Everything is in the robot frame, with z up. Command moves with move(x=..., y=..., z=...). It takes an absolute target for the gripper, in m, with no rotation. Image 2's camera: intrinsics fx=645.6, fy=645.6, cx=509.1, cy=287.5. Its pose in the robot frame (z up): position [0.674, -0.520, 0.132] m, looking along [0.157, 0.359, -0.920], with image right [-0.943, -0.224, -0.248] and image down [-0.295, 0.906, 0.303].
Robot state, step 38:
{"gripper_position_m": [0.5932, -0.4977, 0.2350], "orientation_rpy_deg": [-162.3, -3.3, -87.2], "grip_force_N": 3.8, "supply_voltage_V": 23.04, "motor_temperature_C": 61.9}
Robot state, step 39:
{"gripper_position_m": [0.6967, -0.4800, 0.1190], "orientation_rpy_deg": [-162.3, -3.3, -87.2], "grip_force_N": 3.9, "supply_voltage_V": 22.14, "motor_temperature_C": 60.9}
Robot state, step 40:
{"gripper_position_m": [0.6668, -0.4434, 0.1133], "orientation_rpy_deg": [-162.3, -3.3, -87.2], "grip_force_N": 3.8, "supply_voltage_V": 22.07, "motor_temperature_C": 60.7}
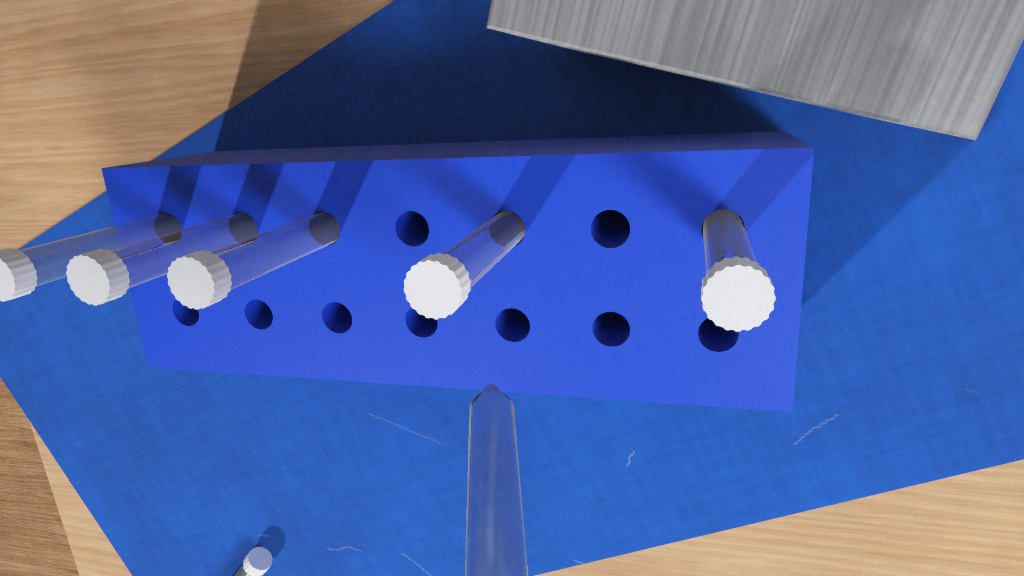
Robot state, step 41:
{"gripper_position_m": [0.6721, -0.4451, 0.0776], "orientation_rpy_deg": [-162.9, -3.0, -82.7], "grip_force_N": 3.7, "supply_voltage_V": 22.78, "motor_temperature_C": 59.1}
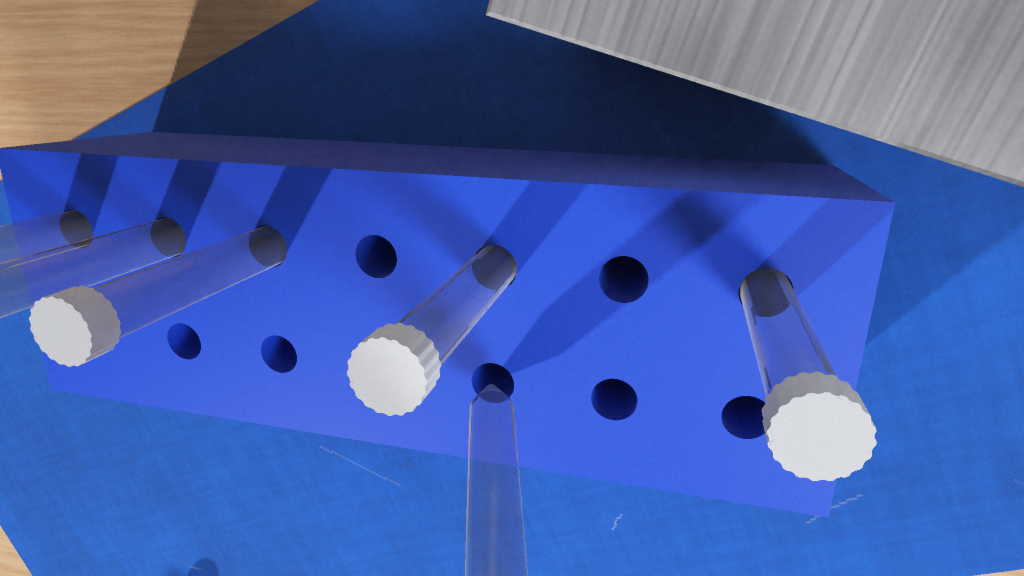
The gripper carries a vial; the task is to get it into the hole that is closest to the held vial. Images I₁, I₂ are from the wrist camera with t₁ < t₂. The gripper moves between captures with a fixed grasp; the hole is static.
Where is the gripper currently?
[0.6721, -0.4451, 0.0776]
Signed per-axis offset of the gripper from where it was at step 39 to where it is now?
[-0.0246, 0.0349, -0.0414]
